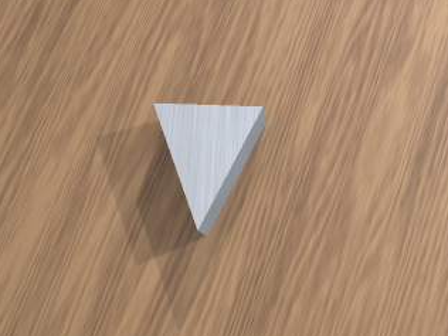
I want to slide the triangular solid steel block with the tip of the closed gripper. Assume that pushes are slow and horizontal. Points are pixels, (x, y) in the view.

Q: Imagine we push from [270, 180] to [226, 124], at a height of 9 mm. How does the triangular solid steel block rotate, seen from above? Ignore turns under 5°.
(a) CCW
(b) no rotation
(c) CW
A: a
